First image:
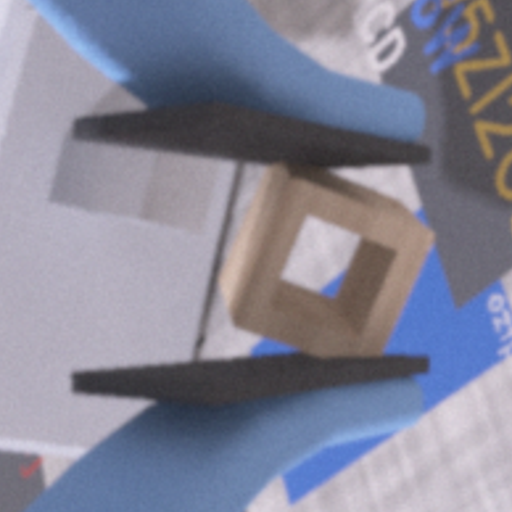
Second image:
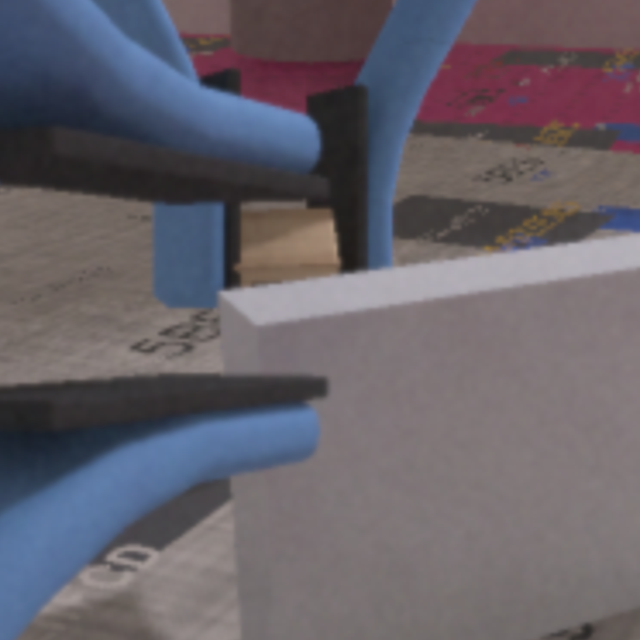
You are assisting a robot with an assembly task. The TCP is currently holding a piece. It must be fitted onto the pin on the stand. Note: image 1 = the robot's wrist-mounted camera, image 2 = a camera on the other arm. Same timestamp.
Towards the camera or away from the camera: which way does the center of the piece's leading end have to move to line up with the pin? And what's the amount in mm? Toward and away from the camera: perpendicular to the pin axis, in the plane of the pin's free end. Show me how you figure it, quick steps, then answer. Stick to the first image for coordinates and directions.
The first image: leading end at (311, 241), pin at (180, 189)
The second image: leading end at (285, 306), pin at (317, 324)
Let g be the gap along the axis, d the offset away from the first image's camera, and s the offset downward in the first image
s ≈ 3.6 mm
In the first image it looks 15.4 mm out along the axis: 0.53 g + 0.85 d - 0.02 s = 15.4
In the second image it looks 5.7 mm out along the axis: 0.45 g - 0.56 d - 0.69 s = 5.7
Solving: g = 23.0 mm, d = 3.9 mm
=> 3.9 mm towards

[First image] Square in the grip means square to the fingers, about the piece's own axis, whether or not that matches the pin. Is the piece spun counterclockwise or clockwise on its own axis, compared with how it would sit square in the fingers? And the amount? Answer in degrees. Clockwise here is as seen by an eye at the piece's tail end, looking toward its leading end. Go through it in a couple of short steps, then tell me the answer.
Across its leading end, its midline runs from (283, 307) to (340, 175)
Square in the fingers, that would run from (307, 311) to (315, 170)
So it's rolled about 20° clockwise
=> 20° clockwise

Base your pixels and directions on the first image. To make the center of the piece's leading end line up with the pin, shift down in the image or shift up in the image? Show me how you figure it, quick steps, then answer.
Leading end at (311, 241), pin at (180, 189)
Gap along the axis ≈ 22.8 mm
Pushed straight on, it lands at (201, 222)
Its miss has a component of 28.8 px down in the image
Scale that way ≈ 7.97 px/mm
Offset = 28.8 / 7.97 = 3.6 mm
=> up

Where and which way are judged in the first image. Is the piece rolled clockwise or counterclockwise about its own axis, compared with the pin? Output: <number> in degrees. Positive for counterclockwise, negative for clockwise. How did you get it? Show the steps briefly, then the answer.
Across its leading end, its midline runs from (283, 307) to (340, 175)
Matched to the pin, that would run from (286, 308) to (336, 173)
So it's rolled about 3° clockwise
=> -3

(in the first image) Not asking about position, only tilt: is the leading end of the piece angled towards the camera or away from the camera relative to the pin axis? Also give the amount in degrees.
27° away

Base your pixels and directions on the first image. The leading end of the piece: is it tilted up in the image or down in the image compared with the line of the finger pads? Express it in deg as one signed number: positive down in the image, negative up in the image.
-18
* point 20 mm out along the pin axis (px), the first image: (274, 203)
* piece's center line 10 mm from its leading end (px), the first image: (326, 267)
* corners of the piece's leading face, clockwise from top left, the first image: (273, 148), (404, 201), (347, 329), (217, 283)
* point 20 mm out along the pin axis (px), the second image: (269, 287)
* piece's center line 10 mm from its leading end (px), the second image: (281, 264)
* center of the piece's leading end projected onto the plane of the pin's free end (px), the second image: (340, 349)

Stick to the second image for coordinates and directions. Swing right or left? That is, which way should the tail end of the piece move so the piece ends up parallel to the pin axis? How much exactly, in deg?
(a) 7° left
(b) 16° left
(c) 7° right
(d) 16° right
b

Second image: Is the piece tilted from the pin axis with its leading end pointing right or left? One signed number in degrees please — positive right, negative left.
-16
